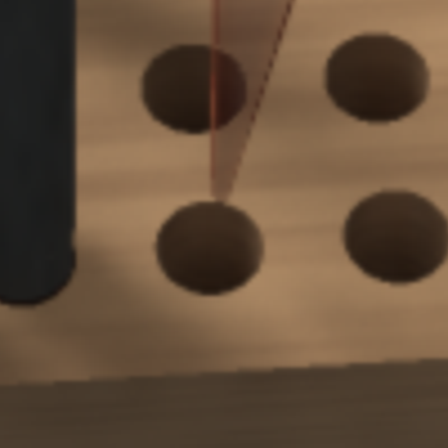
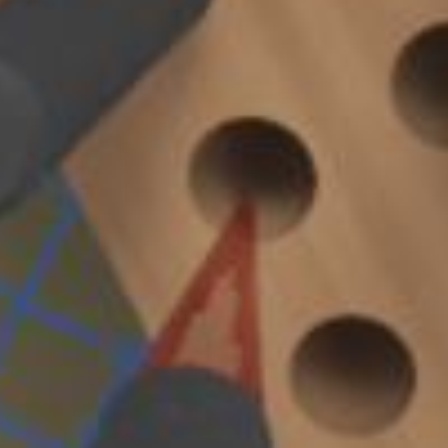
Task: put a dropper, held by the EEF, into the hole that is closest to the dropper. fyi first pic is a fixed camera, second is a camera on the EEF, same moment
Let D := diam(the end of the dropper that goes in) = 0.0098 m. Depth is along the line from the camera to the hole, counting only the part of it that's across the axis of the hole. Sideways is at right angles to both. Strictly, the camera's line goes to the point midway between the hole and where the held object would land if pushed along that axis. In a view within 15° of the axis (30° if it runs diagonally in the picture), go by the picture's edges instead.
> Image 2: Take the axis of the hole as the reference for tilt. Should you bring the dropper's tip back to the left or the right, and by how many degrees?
The right, 5°

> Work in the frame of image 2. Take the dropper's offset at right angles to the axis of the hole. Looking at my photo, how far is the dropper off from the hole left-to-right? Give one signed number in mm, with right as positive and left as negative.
+0.9 mm

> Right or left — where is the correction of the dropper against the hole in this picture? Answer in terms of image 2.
Left
